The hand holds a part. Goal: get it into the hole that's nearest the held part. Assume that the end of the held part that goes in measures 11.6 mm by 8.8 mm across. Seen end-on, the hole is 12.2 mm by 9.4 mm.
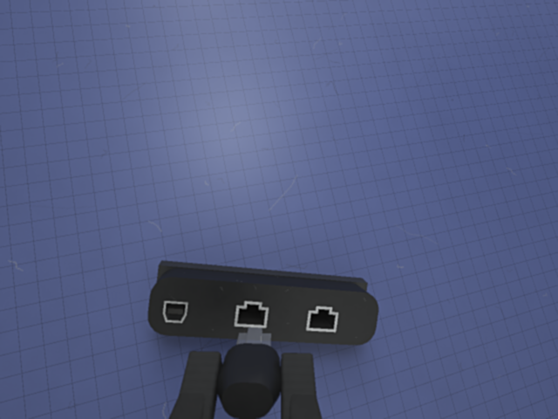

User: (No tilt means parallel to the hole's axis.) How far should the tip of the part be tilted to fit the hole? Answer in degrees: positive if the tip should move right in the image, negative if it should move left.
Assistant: -8°
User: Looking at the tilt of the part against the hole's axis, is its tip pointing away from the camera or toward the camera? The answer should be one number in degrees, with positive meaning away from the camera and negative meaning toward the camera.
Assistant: 3
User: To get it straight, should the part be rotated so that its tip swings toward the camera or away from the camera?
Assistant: Toward the camera
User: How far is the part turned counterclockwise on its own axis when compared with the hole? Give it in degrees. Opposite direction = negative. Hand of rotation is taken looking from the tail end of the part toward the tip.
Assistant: 6
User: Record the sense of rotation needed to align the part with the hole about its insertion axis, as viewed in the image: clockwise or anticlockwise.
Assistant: clockwise
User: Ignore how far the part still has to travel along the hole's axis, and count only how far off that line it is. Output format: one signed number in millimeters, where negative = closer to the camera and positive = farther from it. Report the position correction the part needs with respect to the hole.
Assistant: 1.3
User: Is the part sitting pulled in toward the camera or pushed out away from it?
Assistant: Pulled in toward the camera, 1.3 mm.
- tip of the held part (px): [255, 341]
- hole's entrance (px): [251, 316]
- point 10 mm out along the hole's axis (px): [253, 326]
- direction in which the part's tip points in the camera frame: [-0.01, -0.04, 1.00]
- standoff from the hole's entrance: 26.5 mm
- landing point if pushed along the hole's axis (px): [249, 314]
